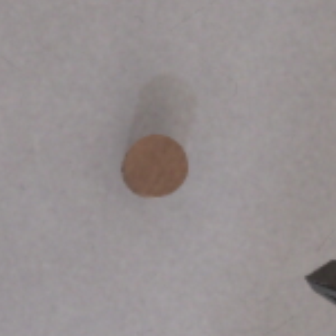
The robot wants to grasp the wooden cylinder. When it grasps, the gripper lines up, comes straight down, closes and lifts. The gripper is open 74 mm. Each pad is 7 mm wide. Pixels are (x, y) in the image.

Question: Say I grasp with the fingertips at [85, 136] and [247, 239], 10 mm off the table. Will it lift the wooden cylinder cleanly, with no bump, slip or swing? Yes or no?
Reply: Yes
